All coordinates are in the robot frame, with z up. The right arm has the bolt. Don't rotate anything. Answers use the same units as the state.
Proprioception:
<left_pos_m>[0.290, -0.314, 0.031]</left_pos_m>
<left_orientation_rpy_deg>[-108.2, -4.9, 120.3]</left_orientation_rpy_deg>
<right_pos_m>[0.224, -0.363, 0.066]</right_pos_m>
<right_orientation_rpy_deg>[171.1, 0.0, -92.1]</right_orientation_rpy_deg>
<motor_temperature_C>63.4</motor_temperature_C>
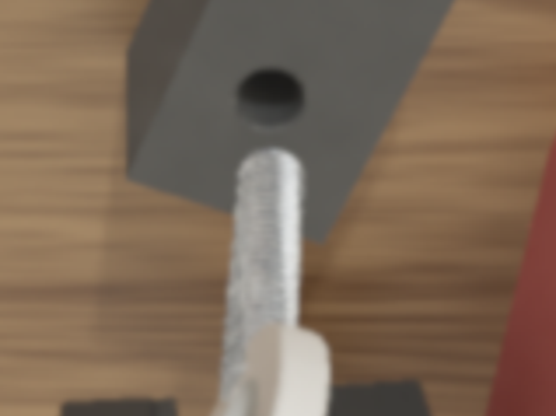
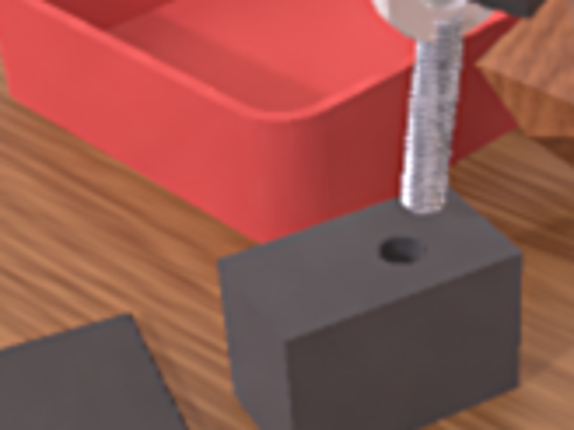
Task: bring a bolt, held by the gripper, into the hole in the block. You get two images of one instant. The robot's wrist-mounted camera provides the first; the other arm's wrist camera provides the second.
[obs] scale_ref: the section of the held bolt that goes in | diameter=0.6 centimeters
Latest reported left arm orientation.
[-108.2, -4.9, 120.3]

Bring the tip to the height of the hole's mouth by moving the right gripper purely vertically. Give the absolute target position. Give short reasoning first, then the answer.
Now at [0.224, -0.363, 0.066]
Move by [0.000, 0.000, -0.006]
x: 0.224 + 0.000 = 0.224
y: -0.363 + 0.000 = -0.363
z: 0.066 - 0.006 = 0.060
=> [0.224, -0.363, 0.060]

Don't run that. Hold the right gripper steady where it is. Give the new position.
[0.224, -0.363, 0.066]
